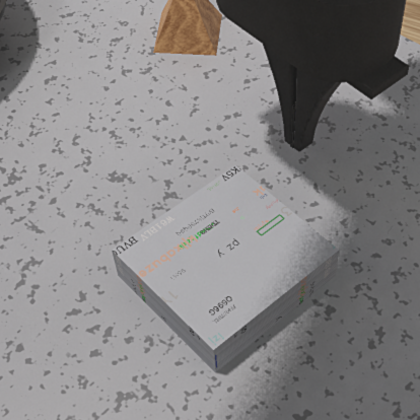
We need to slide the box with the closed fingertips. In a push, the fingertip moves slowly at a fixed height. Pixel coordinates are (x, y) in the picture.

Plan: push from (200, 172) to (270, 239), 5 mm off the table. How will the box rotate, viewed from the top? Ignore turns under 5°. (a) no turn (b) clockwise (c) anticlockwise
b
